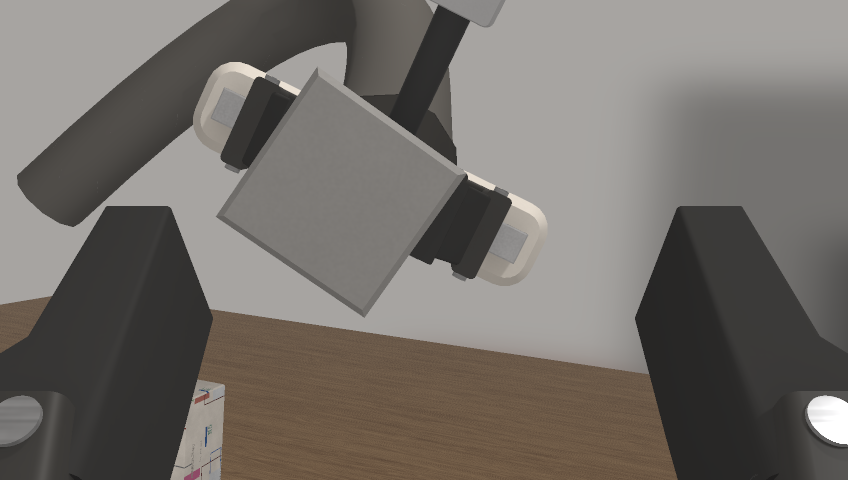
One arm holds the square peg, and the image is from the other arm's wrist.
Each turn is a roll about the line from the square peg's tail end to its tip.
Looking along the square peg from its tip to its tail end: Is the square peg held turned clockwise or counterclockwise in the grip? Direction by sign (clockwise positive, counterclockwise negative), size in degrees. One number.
9

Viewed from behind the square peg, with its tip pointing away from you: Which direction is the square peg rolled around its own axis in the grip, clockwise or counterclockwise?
counterclockwise

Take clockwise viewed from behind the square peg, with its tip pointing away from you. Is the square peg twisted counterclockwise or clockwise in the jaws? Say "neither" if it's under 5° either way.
counterclockwise
